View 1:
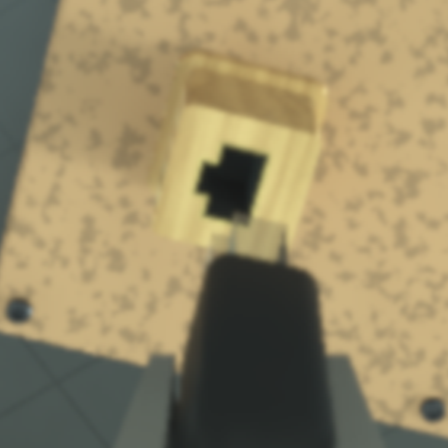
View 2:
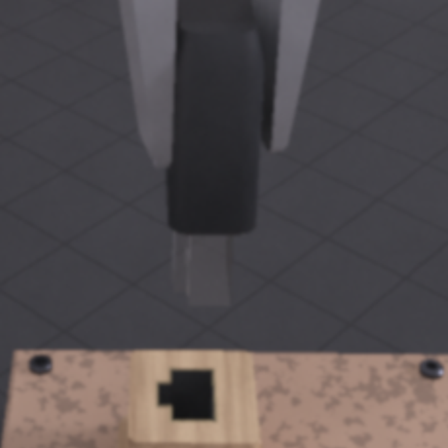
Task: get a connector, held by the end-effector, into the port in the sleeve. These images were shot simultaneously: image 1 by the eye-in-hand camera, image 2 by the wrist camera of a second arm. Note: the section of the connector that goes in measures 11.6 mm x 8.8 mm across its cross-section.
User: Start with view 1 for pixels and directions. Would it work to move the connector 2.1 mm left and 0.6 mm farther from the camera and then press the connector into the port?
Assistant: Yes. It's already straight, so go ahead.
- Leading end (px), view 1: (249, 257)
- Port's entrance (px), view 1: (235, 185)
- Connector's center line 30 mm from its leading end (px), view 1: (250, 403)
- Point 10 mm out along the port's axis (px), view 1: (234, 217)
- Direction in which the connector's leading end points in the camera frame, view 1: [0.00, -0.23, 0.97]
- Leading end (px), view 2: (207, 283)
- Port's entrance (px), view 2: (192, 394)
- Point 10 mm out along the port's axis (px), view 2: (194, 347)
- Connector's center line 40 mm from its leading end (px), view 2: (214, 63)
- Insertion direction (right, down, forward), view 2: [-0.01, 0.91, 0.42]
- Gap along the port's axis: 21.9 mm
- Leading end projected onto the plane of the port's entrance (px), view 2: (203, 390)
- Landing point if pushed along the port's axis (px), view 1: (249, 182)

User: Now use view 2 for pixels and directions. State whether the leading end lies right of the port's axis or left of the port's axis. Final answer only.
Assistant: Right
